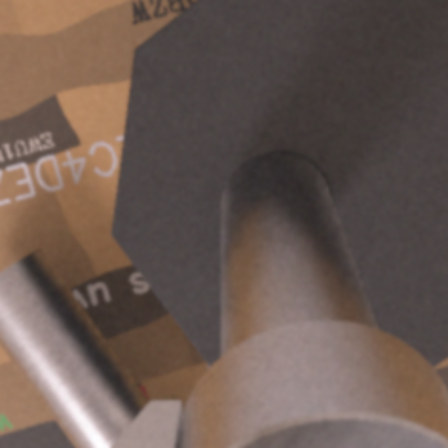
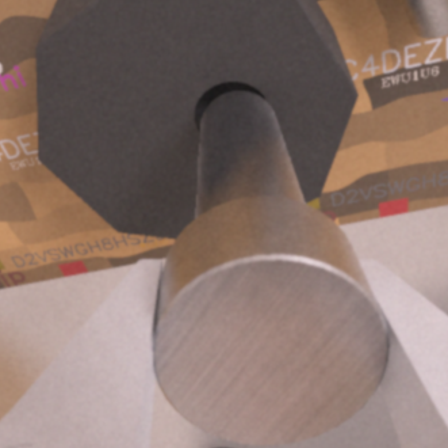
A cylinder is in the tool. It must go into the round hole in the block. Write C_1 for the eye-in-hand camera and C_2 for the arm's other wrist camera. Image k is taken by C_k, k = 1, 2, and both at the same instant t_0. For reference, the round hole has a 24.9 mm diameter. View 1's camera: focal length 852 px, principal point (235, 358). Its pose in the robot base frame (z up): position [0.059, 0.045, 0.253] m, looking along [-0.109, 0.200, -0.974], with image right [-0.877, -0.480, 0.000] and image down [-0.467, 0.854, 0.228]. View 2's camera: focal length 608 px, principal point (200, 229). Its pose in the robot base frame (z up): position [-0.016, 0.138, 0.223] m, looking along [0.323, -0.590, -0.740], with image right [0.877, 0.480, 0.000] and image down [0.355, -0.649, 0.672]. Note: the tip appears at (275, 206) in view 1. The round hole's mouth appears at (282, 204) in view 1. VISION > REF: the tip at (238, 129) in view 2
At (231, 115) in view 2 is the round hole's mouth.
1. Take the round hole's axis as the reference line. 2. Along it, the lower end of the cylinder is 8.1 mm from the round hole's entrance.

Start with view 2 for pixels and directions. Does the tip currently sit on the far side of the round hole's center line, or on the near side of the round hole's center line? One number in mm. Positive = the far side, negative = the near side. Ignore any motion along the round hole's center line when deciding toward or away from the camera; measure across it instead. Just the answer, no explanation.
0

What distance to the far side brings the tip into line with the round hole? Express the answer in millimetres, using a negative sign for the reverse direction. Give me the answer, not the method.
0

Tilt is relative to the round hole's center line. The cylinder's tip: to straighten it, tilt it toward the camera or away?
Toward, by 15.7°.

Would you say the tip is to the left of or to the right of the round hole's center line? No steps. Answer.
Right

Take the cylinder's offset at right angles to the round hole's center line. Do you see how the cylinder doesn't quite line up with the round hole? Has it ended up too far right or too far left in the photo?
It's ended up too far right.
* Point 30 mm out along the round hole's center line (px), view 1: (290, 212)
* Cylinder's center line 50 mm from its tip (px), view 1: (291, 300)
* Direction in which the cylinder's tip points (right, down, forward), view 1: [-0.02, -0.48, 0.88]
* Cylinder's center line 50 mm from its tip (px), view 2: (247, 191)
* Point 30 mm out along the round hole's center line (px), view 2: (235, 170)
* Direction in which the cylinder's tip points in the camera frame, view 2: [0.02, -0.45, 0.89]
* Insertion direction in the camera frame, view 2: [0.00, -0.67, 0.74]
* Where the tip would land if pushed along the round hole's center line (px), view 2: (237, 115)
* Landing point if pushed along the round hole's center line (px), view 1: (274, 204)
